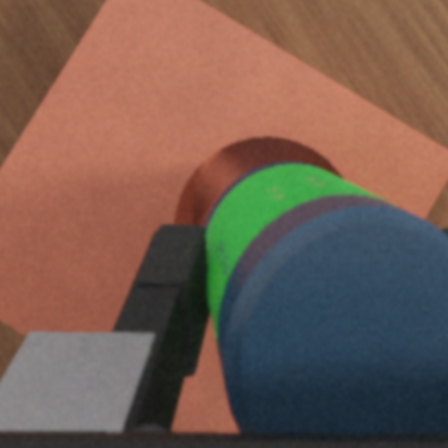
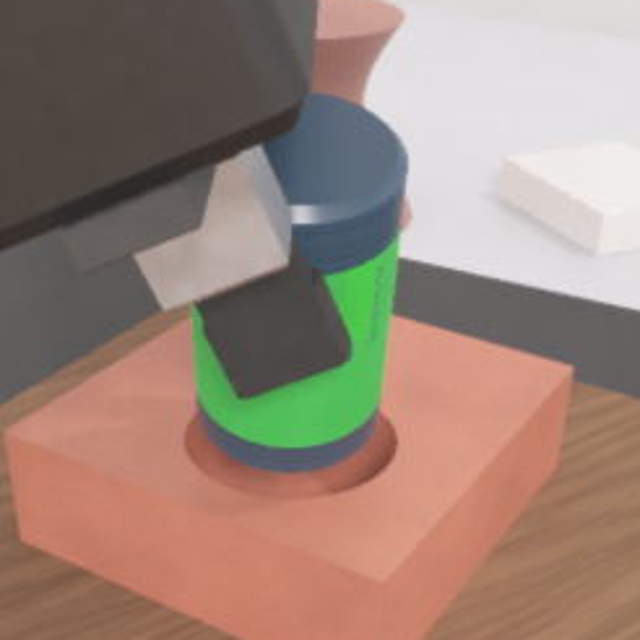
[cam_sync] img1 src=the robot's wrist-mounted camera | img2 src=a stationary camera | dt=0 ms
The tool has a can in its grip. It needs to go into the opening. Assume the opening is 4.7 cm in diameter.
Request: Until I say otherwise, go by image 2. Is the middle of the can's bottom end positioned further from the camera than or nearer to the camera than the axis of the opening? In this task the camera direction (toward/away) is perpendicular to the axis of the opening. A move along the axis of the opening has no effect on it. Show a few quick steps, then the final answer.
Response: Image 2: leading end at (288,410), opening at (291,436)
Image 1: leading end at (283,241), opening at (266,229)
Let g be the gap along the axis, d the offset away from image 2's camera, and s the offset to the right in image 2
s ≈ -0.7 mm
In image 2 it looks 5.5 mm out along the axis: 0.84 g + 0.54 d = 5.5
In image 1 it looks 4.9 mm across the axis (right is positive): -0.9 d - 0.43 s = 4.9
Solving: g = 9.8 mm, d = -5.1 mm
So: nearer
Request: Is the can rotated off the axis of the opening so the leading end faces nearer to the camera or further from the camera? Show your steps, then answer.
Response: If it were straight, the can would be seen about 59° from end-on
It's seen about 44° from end-on
Its tail end leans 59 - 44 = 15° nearer to the camera, so its leading end points further from the camera
So: further
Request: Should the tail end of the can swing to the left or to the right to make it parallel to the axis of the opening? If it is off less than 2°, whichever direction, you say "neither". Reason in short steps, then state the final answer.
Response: Leading end at (288,410)
50 mm back along its center line: (294,214)
If it were straight, that would be at (291,180)
The difference has a component of 3.2 px to the right
At about 5.5 px/mm, that's 3.2 / 5.5 = 0.6 mm
Its tail end leans asin(0.6 / 50) = 1° that way, so its leading end points to the left
So: neither
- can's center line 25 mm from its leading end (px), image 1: (305,271)
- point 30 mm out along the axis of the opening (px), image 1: (250,264)
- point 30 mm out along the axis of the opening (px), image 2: (293,313)
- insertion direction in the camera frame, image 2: [-0.03, 0.83, 0.56]
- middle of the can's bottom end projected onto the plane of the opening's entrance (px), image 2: (287,449)
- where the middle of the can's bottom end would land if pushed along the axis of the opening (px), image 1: (286,232)
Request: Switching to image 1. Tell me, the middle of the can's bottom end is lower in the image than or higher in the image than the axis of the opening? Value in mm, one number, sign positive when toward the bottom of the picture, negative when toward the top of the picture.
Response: 0.6
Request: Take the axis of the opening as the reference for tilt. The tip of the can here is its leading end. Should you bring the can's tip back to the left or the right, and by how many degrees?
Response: The right, 15°
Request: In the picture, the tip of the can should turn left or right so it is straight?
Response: right
